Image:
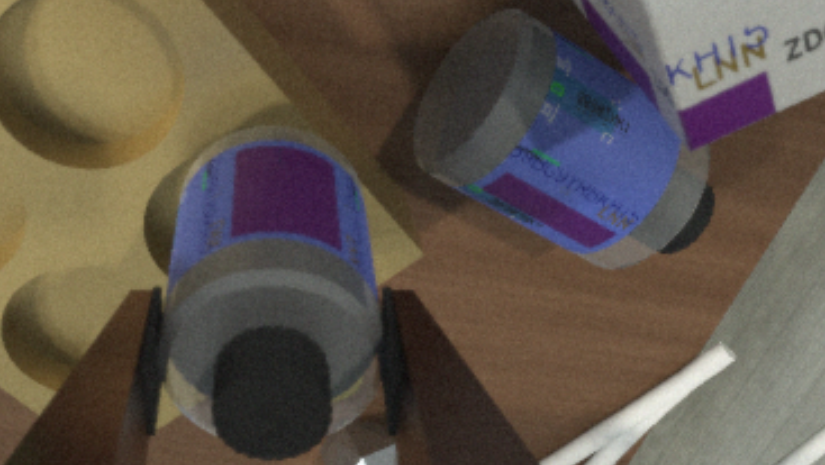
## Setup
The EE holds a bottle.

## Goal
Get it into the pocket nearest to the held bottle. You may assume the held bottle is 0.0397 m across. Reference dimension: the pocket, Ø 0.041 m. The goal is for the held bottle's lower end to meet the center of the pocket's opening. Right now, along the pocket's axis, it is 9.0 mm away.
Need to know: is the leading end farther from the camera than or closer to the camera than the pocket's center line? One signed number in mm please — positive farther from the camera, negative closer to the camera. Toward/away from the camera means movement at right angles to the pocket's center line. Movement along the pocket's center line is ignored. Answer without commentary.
-11

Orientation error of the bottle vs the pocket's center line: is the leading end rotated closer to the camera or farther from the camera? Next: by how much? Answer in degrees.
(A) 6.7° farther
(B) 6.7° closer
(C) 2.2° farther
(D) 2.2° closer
C

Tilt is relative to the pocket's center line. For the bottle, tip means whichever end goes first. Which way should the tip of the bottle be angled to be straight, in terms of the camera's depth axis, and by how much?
Toward the camera, 2.2°

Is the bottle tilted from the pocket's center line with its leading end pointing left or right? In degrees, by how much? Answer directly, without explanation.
3.6° right

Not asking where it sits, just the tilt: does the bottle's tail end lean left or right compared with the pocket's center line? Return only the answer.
Left

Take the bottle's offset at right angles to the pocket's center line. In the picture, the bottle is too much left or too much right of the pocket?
Too much right

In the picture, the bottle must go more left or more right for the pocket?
More left

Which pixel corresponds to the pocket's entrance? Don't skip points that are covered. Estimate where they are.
(232, 228)

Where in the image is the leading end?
(271, 206)

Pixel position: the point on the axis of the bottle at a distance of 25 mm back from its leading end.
(271, 269)

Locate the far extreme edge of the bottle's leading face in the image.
(277, 274)

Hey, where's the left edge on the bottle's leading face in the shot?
(190, 210)

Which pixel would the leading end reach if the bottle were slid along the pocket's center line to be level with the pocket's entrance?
(269, 184)

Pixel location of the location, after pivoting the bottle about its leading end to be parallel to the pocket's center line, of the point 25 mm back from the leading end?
(280, 273)
